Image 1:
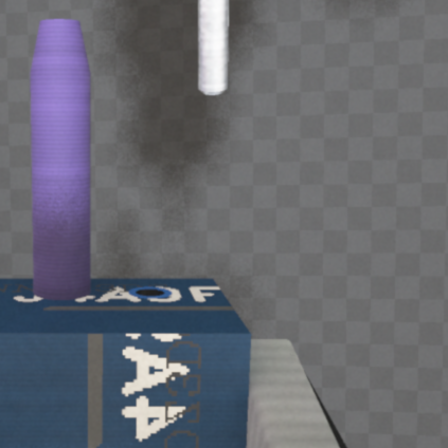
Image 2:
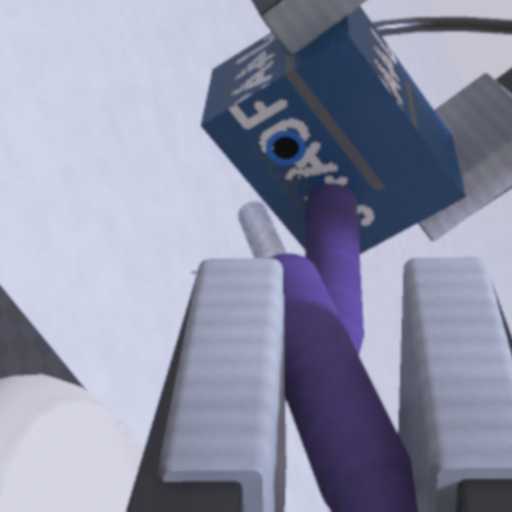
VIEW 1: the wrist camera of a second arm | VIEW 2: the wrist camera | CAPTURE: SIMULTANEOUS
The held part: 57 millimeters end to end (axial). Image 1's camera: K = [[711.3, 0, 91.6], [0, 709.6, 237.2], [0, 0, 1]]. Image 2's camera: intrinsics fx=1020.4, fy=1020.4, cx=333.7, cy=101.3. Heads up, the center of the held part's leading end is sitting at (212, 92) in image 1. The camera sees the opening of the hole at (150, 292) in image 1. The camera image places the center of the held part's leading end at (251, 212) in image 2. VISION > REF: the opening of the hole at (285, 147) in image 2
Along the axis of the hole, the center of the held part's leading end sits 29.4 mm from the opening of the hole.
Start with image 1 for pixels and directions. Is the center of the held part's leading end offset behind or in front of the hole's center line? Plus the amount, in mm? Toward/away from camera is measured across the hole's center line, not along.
In front, 0.3 mm
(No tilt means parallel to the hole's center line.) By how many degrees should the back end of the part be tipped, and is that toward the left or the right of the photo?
2°, toward the right.
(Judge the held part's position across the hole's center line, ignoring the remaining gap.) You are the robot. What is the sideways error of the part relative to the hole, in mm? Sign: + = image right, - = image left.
+8.3 mm
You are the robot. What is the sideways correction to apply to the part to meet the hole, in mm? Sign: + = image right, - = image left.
-8.3 mm
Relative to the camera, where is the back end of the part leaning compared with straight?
Toward the camera
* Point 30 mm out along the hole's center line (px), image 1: (153, 87)
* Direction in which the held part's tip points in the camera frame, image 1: [0.07, 0.89, 0.44]
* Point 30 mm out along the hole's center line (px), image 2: (279, 261)
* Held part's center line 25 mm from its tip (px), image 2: (297, 318)
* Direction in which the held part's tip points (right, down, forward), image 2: [-0.27, -0.37, 0.89]
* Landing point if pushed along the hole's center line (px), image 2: (262, 106)
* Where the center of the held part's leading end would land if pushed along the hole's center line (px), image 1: (206, 295)
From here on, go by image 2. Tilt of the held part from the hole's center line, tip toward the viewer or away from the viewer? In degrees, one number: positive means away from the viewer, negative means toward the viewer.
7
